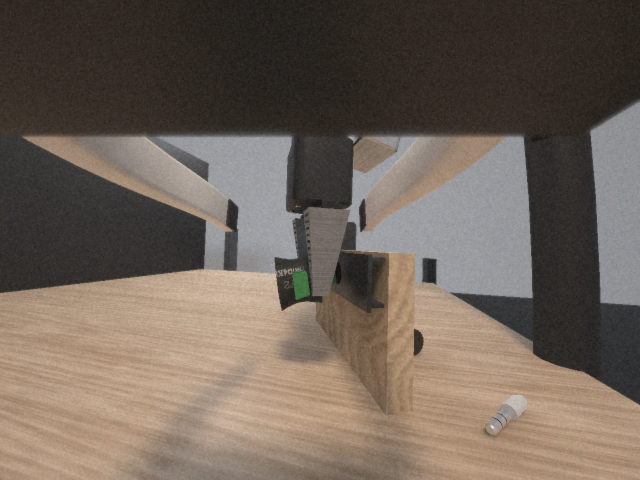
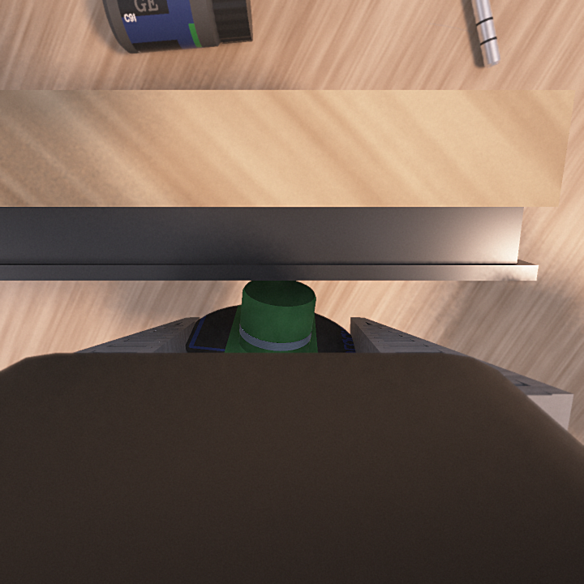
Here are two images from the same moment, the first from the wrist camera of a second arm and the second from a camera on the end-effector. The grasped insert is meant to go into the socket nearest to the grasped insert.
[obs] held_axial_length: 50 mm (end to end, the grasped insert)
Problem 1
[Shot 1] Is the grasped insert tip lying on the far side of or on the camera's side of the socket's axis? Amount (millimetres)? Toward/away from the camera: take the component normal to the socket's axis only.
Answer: Camera's side, 8.9 mm

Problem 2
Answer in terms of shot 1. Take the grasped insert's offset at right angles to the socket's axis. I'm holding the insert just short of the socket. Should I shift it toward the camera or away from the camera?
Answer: I should shift it away from the camera.
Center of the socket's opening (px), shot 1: (337, 272)
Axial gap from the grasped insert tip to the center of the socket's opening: 7.1 mm
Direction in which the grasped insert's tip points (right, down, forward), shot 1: [0.98, -0.14, 0.14]
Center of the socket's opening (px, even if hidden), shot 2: (244, 264)
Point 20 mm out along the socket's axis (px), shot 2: (246, 337)

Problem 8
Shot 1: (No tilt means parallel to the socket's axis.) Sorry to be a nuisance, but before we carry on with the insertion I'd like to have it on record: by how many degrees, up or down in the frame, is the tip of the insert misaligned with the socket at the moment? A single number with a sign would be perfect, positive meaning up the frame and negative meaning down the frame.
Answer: +9°

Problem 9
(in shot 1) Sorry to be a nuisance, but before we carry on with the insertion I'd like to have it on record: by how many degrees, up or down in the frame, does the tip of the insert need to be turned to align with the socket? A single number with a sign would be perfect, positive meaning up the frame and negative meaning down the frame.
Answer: -9°
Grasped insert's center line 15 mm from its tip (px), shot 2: (274, 340)

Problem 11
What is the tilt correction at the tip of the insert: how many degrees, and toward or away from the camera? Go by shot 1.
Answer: 8° away from the camera

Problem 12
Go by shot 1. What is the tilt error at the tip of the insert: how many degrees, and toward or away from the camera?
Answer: 8° toward the camera
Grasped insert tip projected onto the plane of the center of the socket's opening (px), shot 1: (340, 274)
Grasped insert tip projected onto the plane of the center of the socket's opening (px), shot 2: (279, 264)
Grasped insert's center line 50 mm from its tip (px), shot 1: (278, 283)
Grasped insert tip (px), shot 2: (279, 290)
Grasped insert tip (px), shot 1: (333, 274)
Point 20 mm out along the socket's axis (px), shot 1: (317, 272)

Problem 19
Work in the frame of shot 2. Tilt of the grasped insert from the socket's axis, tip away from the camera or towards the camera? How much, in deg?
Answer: Towards, 10°
